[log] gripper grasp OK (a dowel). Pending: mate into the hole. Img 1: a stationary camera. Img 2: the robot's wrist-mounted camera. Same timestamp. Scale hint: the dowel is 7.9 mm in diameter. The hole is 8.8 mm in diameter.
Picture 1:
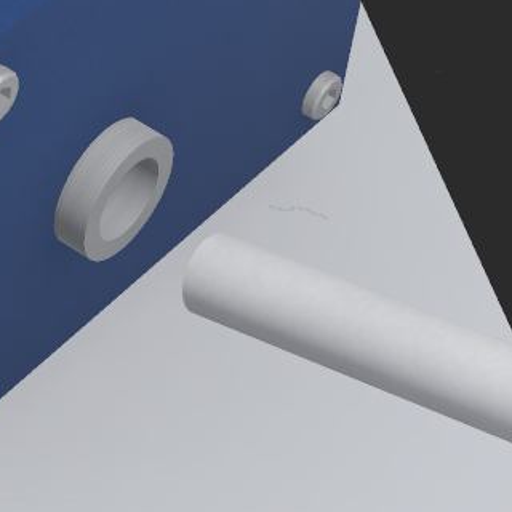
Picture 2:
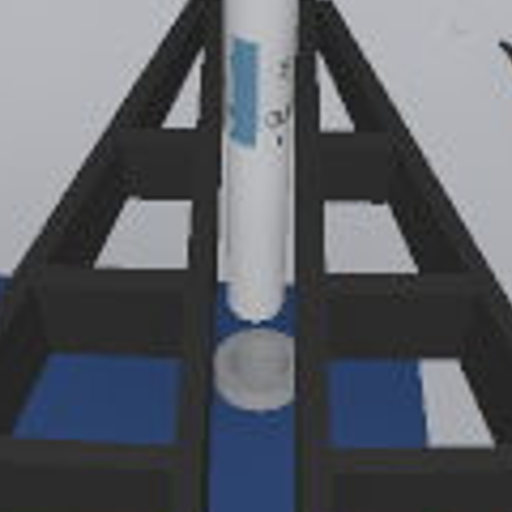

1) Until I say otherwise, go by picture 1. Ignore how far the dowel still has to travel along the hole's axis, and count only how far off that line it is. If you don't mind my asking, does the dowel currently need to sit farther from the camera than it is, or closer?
closer
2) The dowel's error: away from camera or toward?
Away from the camera.
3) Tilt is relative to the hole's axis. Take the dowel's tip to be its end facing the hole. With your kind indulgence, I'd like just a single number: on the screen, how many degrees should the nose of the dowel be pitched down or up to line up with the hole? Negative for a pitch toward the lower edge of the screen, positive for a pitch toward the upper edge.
+9°
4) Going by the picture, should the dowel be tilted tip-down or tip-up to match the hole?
tip-up
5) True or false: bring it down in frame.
False
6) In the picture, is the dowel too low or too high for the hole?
It's too low in the picture.
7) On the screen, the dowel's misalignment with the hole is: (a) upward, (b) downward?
(b) downward
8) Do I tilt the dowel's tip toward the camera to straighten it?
Yes.
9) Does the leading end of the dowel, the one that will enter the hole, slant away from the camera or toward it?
away
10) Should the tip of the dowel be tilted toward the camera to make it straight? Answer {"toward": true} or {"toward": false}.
{"toward": true}
